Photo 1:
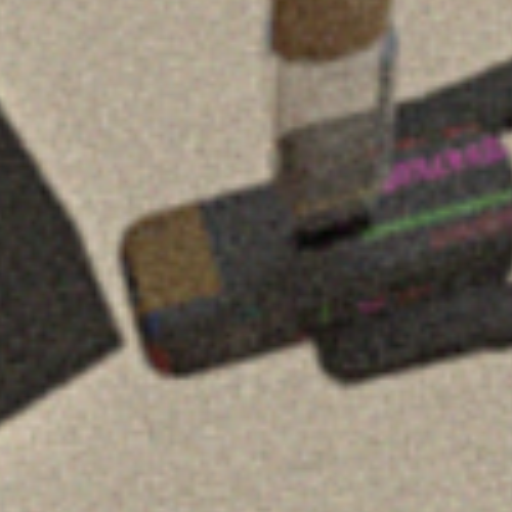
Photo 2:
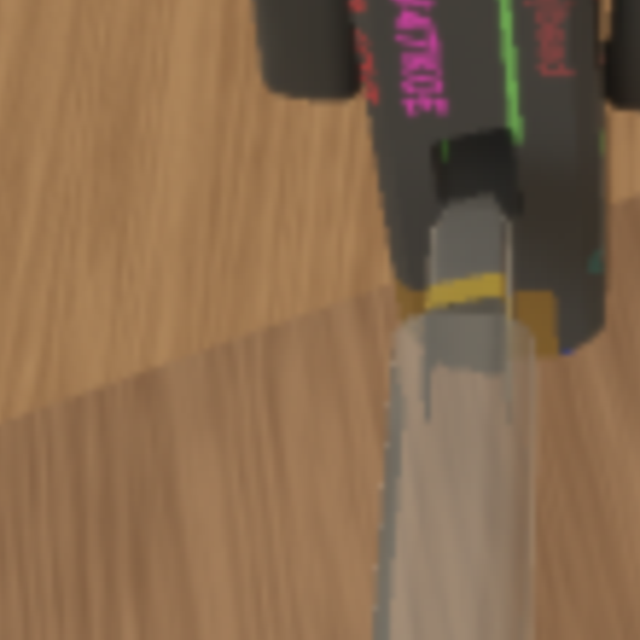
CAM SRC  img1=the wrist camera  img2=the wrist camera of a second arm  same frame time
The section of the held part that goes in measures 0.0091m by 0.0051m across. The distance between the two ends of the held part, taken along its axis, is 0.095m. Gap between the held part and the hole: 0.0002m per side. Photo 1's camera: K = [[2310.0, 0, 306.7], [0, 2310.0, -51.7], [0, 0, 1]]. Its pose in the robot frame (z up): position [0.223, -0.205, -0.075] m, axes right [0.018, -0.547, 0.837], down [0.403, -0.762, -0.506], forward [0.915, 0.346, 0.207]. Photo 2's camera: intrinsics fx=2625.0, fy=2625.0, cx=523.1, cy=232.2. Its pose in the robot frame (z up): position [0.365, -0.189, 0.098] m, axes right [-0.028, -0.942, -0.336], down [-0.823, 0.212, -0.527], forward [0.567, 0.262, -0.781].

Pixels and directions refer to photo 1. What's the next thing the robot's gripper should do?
It's lined up and straight, so push it straight in.
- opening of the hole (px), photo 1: (328,219)
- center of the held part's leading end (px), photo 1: (327,208)
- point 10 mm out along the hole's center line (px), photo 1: (329,186)
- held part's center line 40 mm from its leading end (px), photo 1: (331,53)
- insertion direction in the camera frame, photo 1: [0.00, 0.46, 0.89]
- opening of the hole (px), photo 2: (476,174)
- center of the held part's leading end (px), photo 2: (474,220)
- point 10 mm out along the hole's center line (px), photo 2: (470,298)
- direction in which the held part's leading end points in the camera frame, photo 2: [0.03, -0.80, 0.59]
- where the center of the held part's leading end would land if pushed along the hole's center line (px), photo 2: (476,175)
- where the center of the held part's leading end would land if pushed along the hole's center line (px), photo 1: (327,220)
